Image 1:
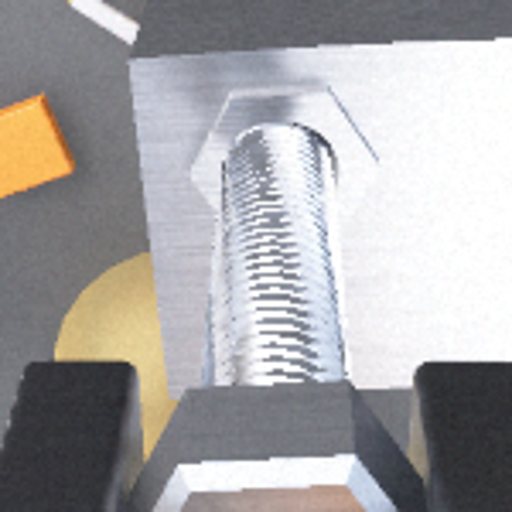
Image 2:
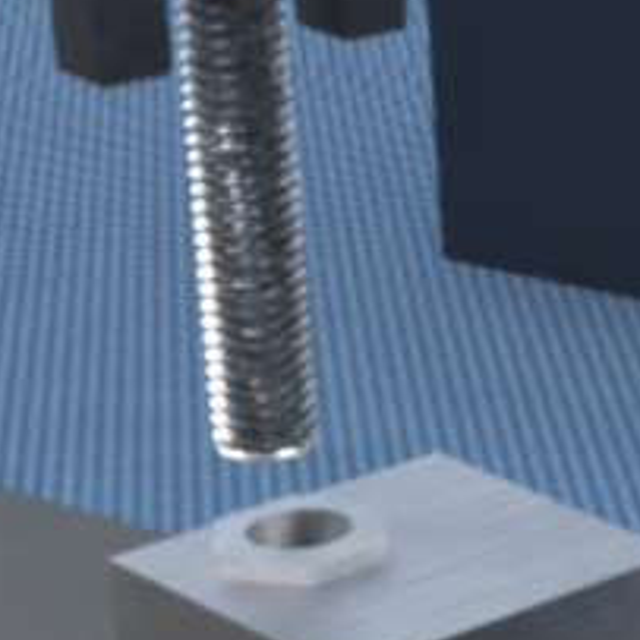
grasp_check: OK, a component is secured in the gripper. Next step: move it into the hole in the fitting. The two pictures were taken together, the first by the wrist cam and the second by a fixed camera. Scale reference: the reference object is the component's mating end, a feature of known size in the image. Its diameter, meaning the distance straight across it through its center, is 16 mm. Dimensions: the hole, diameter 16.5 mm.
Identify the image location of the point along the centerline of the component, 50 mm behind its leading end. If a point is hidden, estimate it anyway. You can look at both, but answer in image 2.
[240, 127]

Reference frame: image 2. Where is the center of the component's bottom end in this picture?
[266, 444]

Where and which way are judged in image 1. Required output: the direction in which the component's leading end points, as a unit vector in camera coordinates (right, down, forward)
[0.00, -0.59, 0.81]

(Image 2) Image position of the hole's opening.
[299, 528]

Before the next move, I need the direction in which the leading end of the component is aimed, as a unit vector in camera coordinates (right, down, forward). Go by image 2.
[0.01, 0.94, 0.34]

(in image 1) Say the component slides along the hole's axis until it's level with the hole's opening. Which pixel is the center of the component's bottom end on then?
[276, 138]

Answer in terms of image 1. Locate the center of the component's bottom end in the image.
[276, 171]

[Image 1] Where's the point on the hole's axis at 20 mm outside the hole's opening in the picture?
[285, 229]

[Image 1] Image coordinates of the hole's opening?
[285, 172]

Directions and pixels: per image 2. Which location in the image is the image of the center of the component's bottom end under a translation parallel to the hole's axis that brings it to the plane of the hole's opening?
[273, 520]

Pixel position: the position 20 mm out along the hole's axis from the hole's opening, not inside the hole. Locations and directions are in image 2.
[290, 405]

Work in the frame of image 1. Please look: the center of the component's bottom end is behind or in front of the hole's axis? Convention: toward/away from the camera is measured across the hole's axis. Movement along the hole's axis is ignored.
In front

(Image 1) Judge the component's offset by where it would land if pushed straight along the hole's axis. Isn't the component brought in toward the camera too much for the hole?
Yes

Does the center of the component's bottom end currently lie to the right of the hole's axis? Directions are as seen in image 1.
No

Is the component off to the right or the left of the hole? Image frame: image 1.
It's off to the left.

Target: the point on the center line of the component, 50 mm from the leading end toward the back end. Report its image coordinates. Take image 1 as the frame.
[276, 354]

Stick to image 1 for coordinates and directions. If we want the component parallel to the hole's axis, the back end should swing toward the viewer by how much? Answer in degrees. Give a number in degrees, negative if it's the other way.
0
